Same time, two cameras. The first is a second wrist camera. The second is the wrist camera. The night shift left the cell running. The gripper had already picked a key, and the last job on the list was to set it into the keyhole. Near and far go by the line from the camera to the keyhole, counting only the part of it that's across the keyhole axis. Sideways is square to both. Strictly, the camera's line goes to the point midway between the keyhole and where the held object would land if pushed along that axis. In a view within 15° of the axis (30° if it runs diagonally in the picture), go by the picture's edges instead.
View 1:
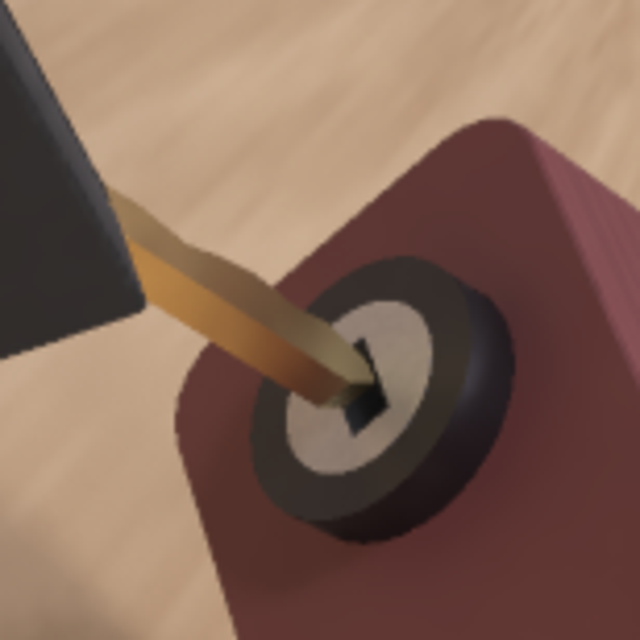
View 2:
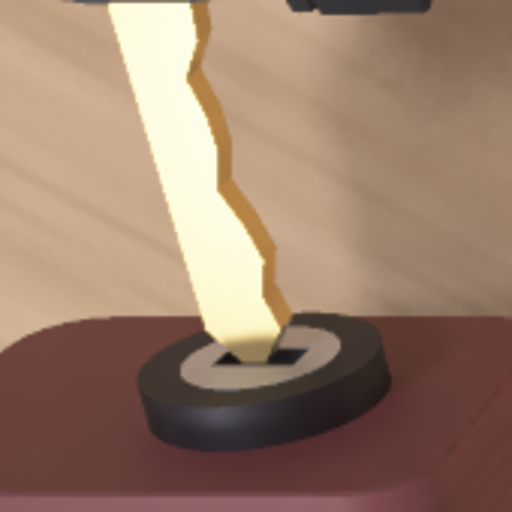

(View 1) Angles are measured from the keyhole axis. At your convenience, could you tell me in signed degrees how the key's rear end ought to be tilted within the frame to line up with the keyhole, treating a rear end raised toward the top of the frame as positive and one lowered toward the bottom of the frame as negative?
-3°

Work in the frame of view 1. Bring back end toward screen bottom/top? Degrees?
Toward screen bottom, 3°

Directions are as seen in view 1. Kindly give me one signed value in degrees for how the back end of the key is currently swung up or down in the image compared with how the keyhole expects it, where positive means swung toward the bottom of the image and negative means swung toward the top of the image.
-3°
